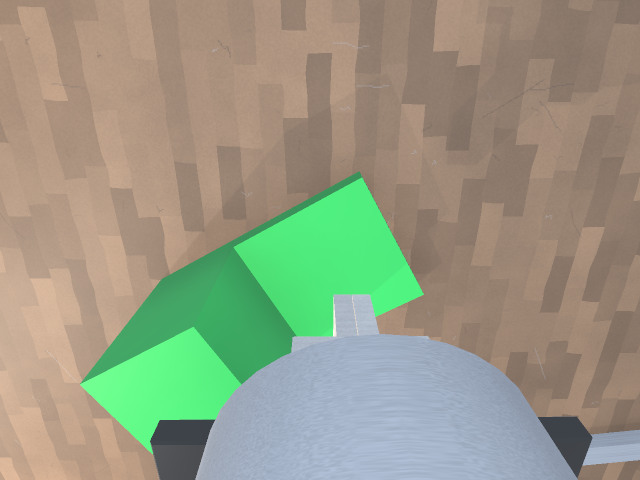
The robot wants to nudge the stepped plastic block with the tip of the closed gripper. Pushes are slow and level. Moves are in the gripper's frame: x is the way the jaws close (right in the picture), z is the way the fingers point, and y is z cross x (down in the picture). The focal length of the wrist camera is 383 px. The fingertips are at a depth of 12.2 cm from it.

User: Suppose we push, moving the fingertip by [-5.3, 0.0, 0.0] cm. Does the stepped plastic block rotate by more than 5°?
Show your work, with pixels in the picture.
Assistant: The push goes from [350, 318] to [183, 321].
In the picture, it goes mostly left.
The center of mass is at [242, 335]. Projected to the push's height, it's at [231, 375].
The push's line passes above the center of mass.
Pushing left, above the center of mass, turns it counterclockwise.
Answer: Yes
